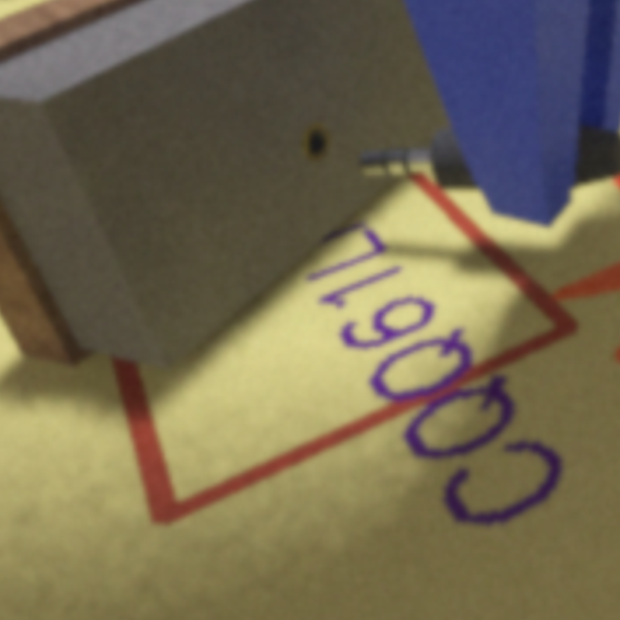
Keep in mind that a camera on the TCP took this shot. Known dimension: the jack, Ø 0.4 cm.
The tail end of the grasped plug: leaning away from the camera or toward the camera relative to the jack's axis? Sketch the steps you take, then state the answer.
If it were straight, the grasped plug would be seen about 52° from end-on
It's seen about 56° from end-on
Its tail end leans 56 - 52 = 4° away from the camera, so its leading end points toward the camera
Final answer: Away

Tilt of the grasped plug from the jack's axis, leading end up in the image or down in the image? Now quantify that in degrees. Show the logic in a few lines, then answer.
Leading end at [363, 162]
30 mm back along its center line: [546, 156]
If it were straight, that would be at [538, 184]
The difference has a component of 29.2 px up in the image
At about 7.15 px/mm, that's 29.2 / 7.15 = 4.1 mm
Its tail end leans asin(4.1 / 30) = 8° that way, so its leading end points down in the image
Final answer: Down, 8°

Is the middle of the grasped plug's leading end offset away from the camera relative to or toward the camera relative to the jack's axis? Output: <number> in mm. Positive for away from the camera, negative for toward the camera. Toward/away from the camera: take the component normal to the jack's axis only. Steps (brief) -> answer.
Leading end at [363, 162], jack at [316, 142]
Gap along the axis ≈ 7.9 mm
Pushed straight in, it lands at [321, 156]
Its miss has a component of 6.8 px away from the camera
Scale that way ≈ 4.49 px/mm
Offset = 6.8 / 4.49 = 1.5 mm
Final answer: +1.5

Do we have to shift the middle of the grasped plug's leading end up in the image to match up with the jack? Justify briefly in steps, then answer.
Leading end at [363, 162], jack at [316, 142]
Gap along the axis ≈ 7.9 mm
Pushed straight in, it lands at [321, 156]
Its miss has a component of 13.6 px down in the image
Scale that way ≈ 6.53 px/mm
Offset = 13.6 / 6.53 = 2.1 mm
Final answer: Yes

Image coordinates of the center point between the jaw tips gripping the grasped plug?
[559, 184]
